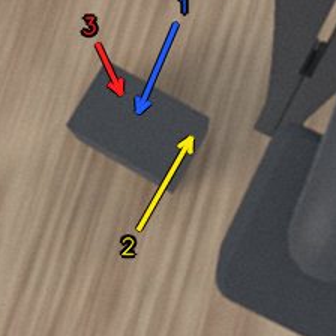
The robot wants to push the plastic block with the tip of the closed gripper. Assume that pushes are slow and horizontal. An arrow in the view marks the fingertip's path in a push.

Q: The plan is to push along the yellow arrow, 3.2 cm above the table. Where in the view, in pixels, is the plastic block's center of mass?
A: (140, 129)

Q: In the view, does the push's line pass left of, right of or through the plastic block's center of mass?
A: Right of it

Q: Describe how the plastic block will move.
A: It slides, and turns counterclockwise by about 60° (seen from above).
